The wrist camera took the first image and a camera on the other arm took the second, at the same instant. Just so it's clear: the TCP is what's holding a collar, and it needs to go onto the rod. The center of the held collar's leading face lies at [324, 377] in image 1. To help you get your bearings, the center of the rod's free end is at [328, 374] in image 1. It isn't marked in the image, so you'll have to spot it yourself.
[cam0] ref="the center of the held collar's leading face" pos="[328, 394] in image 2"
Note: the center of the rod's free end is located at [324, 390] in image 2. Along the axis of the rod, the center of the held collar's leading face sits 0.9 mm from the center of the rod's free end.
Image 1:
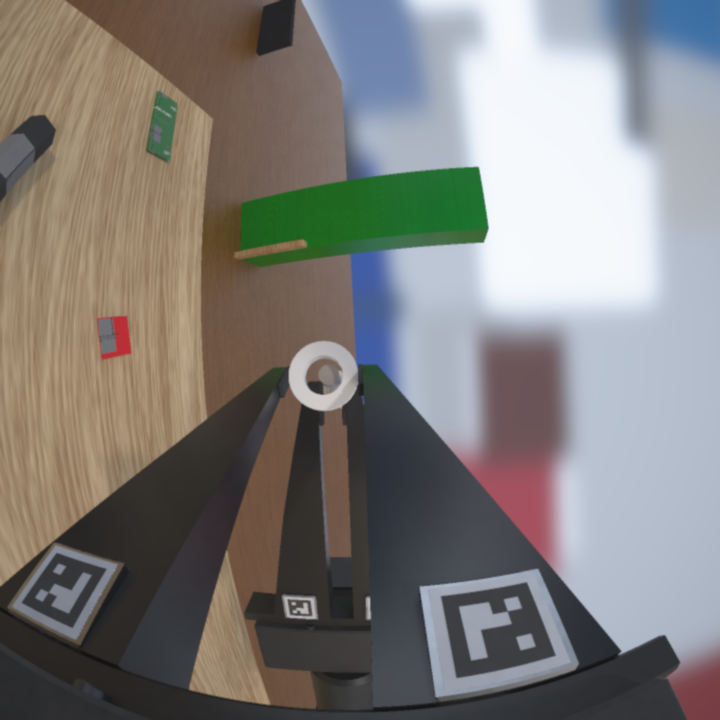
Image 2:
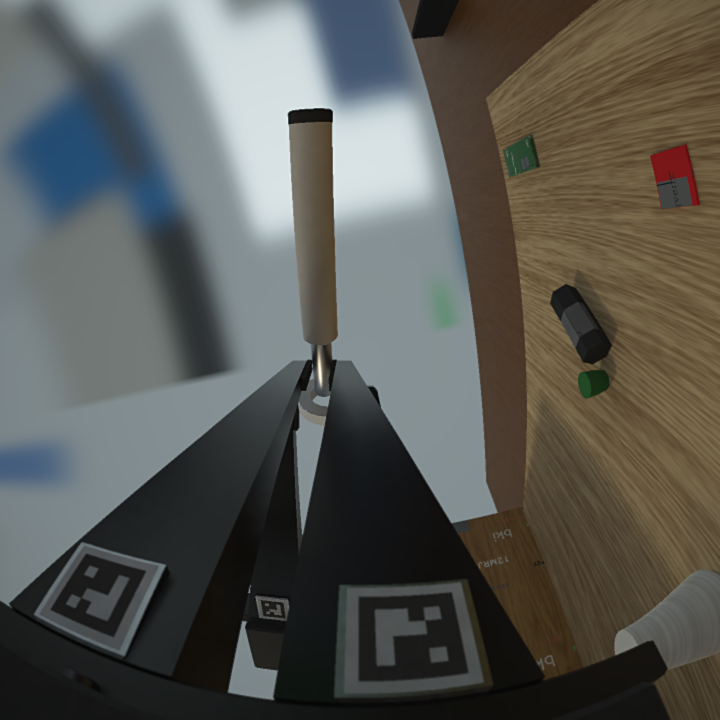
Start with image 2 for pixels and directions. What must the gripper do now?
It's lined up and straight, so push it straight on.
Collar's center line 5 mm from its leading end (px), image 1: [323, 375]
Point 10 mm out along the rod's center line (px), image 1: [326, 370]
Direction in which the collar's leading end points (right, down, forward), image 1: [0.01, 0.21, 0.98]
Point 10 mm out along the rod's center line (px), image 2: [325, 407]
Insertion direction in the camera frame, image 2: [0.00, -0.82, -0.57]
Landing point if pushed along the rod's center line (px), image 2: [328, 392]
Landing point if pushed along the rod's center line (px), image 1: [324, 377]
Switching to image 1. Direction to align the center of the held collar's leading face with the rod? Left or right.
Right
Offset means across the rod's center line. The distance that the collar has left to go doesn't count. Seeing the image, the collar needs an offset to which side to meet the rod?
The right
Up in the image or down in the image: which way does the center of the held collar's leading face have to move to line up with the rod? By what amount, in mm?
Up, 1.2 mm
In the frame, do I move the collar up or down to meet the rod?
up
